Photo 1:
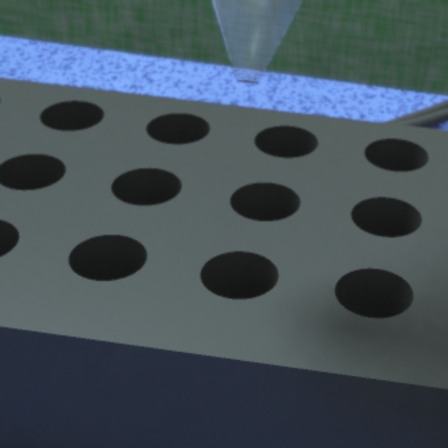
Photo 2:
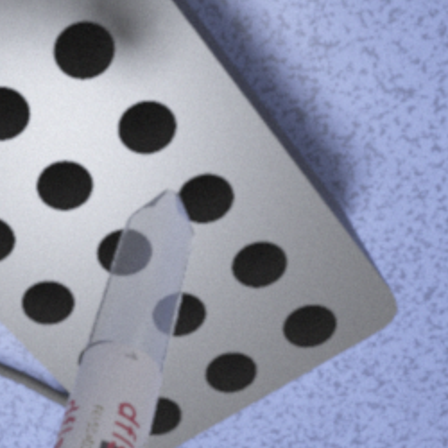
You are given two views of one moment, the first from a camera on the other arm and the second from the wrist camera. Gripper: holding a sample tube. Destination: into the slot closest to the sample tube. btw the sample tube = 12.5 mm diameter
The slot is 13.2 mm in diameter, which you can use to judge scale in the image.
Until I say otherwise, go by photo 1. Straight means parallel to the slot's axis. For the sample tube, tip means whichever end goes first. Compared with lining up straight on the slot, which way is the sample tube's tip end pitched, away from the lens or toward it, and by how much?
Toward the lens, 19.1°
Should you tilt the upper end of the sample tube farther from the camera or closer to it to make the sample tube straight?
closer
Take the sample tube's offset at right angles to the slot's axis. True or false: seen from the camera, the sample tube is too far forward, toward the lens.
True
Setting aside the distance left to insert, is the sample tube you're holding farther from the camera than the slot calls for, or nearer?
Nearer
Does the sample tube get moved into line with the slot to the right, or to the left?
left
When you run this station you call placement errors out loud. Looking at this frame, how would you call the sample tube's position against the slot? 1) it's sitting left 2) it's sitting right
2
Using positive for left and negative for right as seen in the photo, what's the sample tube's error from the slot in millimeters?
-1 mm
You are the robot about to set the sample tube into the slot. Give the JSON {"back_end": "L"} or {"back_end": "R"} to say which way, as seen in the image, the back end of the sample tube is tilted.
{"back_end": "R"}
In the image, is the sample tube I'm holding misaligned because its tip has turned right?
No
